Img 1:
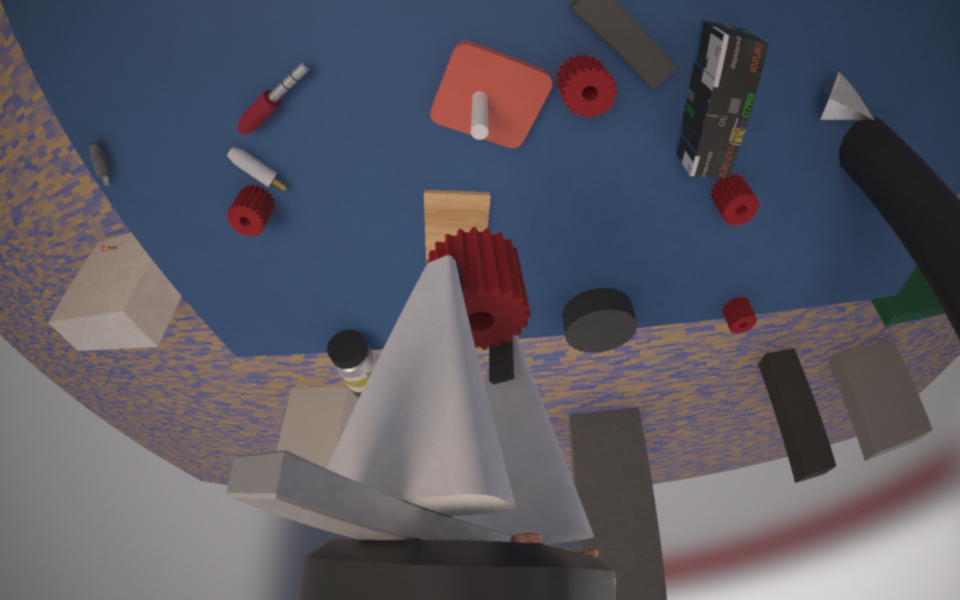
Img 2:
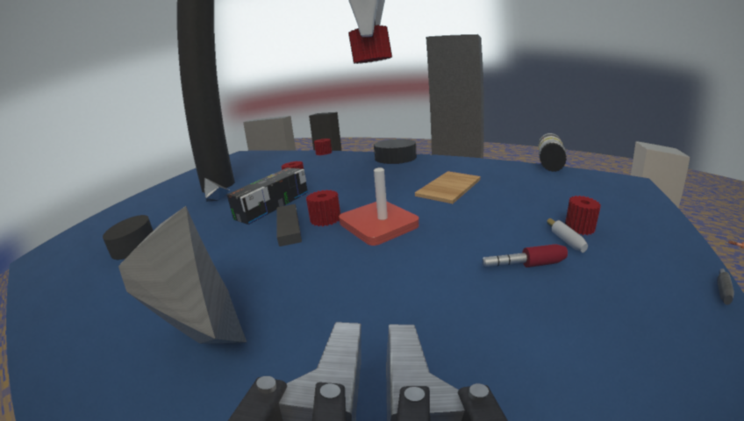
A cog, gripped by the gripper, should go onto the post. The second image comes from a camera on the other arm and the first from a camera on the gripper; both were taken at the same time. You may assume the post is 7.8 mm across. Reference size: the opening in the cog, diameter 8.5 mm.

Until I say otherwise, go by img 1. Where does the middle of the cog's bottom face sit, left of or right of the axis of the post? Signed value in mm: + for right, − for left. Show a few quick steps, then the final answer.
Leading end at (472, 261), post at (479, 132)
Gap along the axis ≈ 81.1 mm
Pushed straight on, it lands at (475, 134)
Its miss has a component of 4.2 px left
Scale that way ≈ 2.24 px/mm
Offset = 4.2 / 2.24 = 1.9 mm
Final answer: -1.9
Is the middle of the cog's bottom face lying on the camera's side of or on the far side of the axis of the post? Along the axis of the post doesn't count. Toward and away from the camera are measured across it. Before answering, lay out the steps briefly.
Img 1: leading end at (472, 261), post at (479, 132)
Img 2: leading end at (372, 60), post at (378, 169)
Let g be the gap along the axis, d the offset away from img 1's camera, and s the offset to the right in img 1
s ≈ -1.9 mm
In img 1 it looks 38.8 mm out along the axis: 0.47 g + 0.88 d + 0.01 s = 38.8
In img 2 it looks 77.6 mm out along the axis: 0.96 g + 0.23 d + 0.17 s = 77.6
Solving: g = 81.0 mm, d = 0.9 mm
Final answer: Far side
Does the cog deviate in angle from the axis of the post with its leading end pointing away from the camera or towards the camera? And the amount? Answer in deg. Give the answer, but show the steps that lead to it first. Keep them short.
Leading end at (472, 261)
20 mm back along its center line: (478, 313)
If it were straight, that would be at (471, 313)
The difference has a component of 0.1 px towards the camera
At about 2.26 px/mm, that's 0.1 / 2.26 = 0.0 mm
Its back end leans asin(0.0 / 20) = 0° that way
Final answer: 0°
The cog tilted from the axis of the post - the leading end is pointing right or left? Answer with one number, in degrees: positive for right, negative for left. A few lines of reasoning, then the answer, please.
Leading end at (472, 261)
20 mm back along its center line: (478, 313)
If it were straight, that would be at (471, 313)
The difference has a component of 6.7 px right
At about 3.65 px/mm, that's 6.7 / 3.65 = 1.8 mm
Its back end leans asin(1.8 / 20) = 5° that way, so its leading end points left
Final answer: -5
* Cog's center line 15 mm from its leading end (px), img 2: (369, 40)
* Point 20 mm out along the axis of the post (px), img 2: (376, 143)
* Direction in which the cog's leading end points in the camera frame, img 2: [0.16, 0.92, 0.36]
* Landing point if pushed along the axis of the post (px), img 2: (381, 169)
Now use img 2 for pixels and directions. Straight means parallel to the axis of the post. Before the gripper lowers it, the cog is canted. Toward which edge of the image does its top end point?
Left
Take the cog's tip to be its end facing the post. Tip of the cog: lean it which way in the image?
Left
